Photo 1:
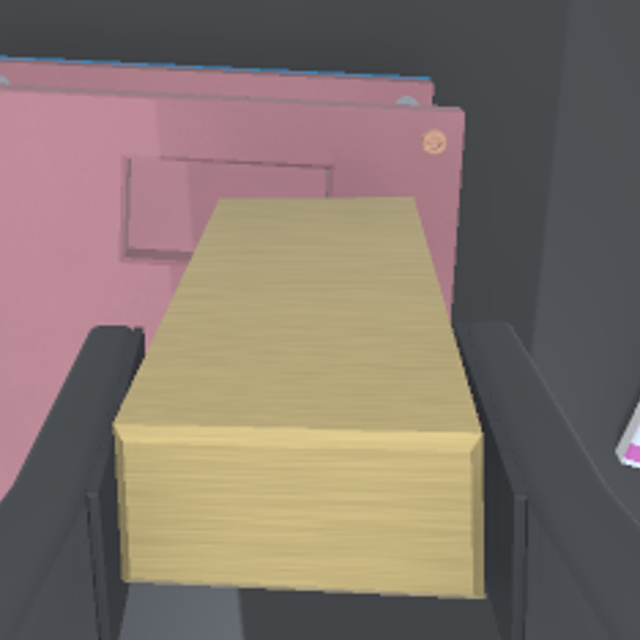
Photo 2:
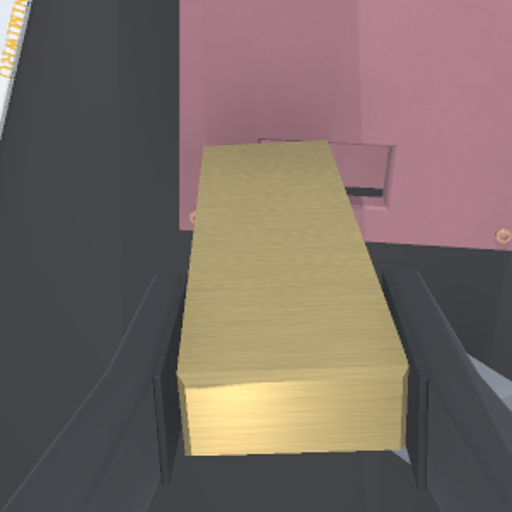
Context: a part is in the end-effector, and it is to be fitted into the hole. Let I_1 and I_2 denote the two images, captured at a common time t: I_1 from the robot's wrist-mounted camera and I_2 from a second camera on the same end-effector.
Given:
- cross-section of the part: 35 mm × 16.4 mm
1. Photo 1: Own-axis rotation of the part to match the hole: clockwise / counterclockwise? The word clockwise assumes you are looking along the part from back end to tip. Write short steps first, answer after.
Across its tip, its midline runs from [228, 240] to [407, 239]
Matched to the hole, that would run from [228, 233] to [407, 247]
So it's rolled about 5° counterclockwise
=> Clockwise
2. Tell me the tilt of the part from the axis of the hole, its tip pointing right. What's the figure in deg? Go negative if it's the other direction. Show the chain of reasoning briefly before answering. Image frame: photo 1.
Tip at [316, 240]
50 mm back along its center line: [308, 348]
If it were straight, that would be at [332, 351]
The difference has a component of 24.1 px left
At about 7.51 px/mm, that's 24.1 / 7.51 = 3.2 mm
Its back end leans asin(3.2 / 50) = 4° that way, so its tip points right
=> 4
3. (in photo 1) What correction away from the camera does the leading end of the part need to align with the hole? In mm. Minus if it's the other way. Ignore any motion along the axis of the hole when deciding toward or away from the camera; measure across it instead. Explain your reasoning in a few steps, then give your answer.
Photo 1: tip at [316, 240], hole at [225, 215]
Photo 2: tip at [266, 167], hole at [324, 174]
Let g be the gap along the axis, d the offset away from photo 1's camera, and s the offset to the right in photo 1
s ≈ 17.0 mm
In photo 1 it looks 1.4 mm out along the axis: 0.28 g + 0.95 d - 0.16 s = 1.4
In photo 2 it looks -4.5 mm out along the axis: 0.43 g - 0.89 d - 0.17 s = -4.5
Solving: g = 3.2 mm, d = 3.4 mm
=> -3.4
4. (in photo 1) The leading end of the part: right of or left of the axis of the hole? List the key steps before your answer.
Tip at [316, 240], hole at [225, 215]
Gap along the axis ≈ 3.2 mm
Pushed straight in, it lands at [316, 234]
Its miss has a component of 91.3 px right
Scale that way ≈ 5.37 px/mm
Offset = 91.3 / 5.37 = 17.0 mm
=> Right
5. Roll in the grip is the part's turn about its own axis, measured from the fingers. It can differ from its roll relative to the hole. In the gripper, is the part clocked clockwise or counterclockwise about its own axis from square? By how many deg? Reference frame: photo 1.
0°
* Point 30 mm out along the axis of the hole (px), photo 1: [215, 267]
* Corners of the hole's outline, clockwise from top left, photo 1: [126, 158], [329, 170], [324, 271], [123, 258]
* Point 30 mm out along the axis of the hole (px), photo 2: [332, 226]
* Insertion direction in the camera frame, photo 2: [0.08, -0.32, 0.94]
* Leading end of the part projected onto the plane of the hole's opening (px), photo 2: [266, 163]
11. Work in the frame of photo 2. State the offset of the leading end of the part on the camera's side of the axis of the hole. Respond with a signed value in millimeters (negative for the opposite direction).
4.8
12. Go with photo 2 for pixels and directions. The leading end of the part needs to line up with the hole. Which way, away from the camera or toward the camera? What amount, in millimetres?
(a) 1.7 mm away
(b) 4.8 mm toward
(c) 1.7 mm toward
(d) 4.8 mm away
d
